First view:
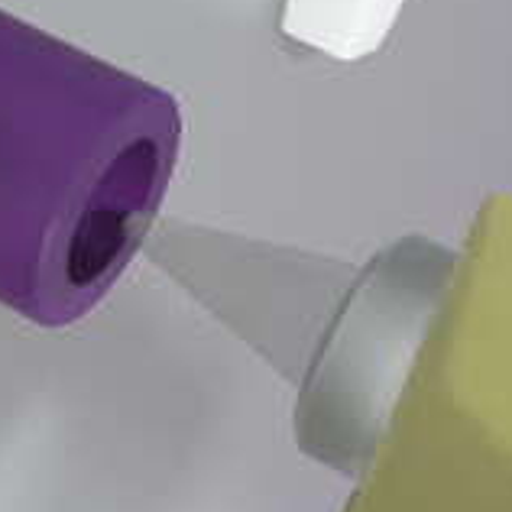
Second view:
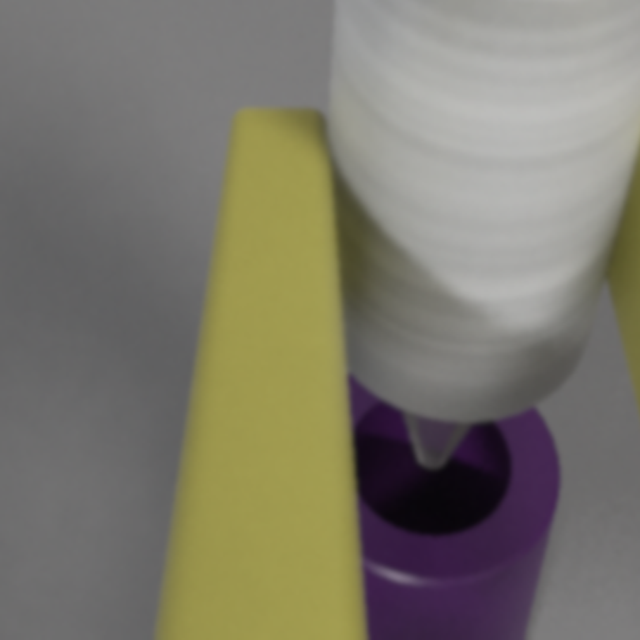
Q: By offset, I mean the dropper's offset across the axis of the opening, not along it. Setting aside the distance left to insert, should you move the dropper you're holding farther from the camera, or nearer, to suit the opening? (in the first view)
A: Farther
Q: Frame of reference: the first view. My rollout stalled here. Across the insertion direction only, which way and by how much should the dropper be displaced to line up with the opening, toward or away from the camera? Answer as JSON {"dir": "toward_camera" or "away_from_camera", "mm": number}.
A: {"dir": "away_from_camera", "mm": 1}
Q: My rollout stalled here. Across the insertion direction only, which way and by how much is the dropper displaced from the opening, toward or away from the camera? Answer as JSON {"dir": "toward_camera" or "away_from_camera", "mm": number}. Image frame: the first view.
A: {"dir": "toward_camera", "mm": 1}
